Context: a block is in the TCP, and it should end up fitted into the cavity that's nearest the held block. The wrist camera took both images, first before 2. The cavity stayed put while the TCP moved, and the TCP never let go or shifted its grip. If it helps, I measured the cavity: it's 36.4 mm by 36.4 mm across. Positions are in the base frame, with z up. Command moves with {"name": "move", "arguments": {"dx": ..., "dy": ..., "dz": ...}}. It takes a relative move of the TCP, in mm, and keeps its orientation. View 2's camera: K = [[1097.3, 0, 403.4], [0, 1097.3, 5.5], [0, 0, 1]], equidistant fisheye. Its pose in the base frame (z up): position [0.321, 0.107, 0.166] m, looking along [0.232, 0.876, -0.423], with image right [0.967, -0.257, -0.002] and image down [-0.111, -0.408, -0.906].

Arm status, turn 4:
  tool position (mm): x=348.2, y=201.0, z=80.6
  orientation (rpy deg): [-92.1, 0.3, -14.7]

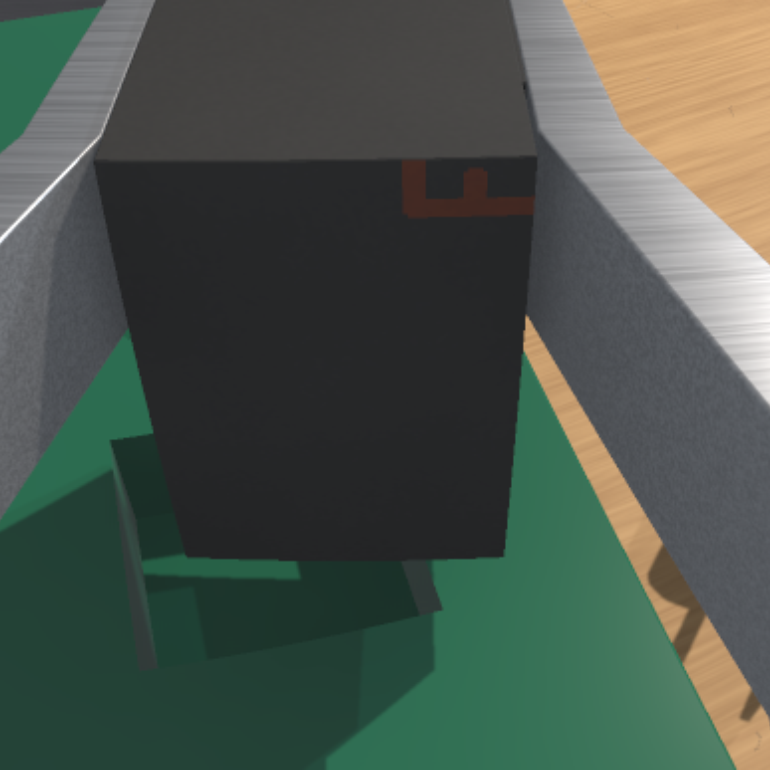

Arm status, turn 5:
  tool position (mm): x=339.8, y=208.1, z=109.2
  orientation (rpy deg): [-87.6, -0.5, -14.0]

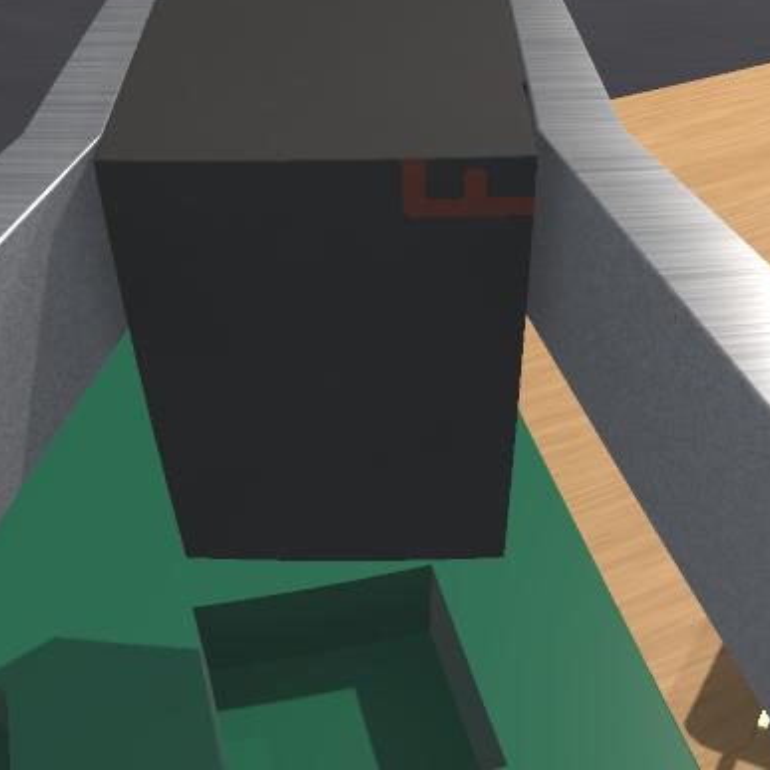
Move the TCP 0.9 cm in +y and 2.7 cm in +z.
{"name": "move", "arguments": {"dx": 0.0, "dy": 9.0, "dz": 27.0}}
